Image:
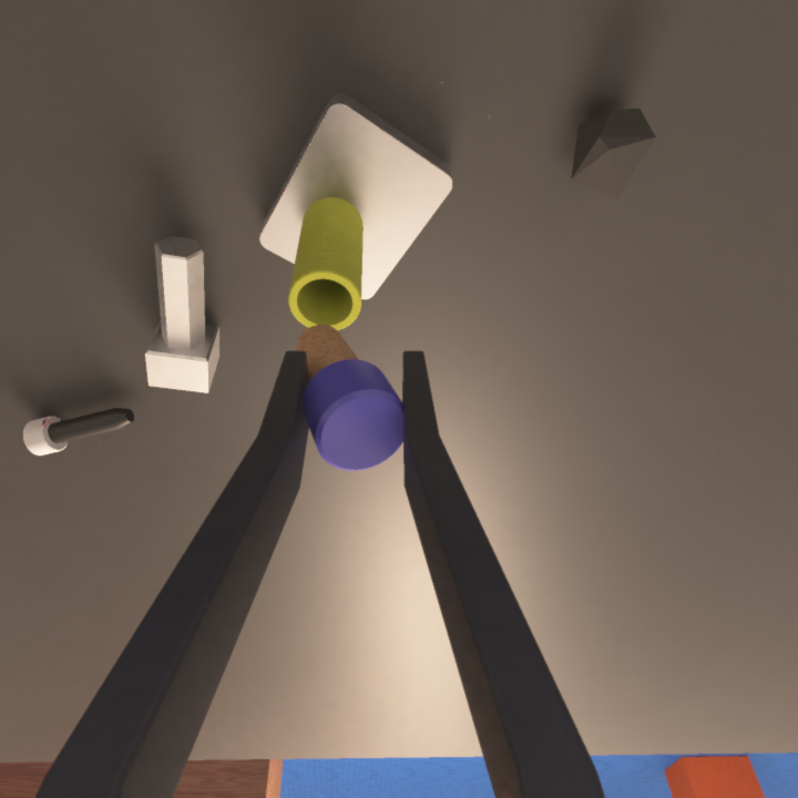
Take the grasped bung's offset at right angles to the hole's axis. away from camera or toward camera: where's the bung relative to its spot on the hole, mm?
away from camera, 3.9 mm

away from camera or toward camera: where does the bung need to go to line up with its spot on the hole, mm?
toward camera, 3.9 mm

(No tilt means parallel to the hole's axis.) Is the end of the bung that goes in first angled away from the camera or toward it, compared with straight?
away

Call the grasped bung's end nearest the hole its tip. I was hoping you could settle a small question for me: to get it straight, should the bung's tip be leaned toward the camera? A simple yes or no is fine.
Yes

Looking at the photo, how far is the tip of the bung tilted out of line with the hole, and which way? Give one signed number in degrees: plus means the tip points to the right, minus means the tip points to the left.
-15°

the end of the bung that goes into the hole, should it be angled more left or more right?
right
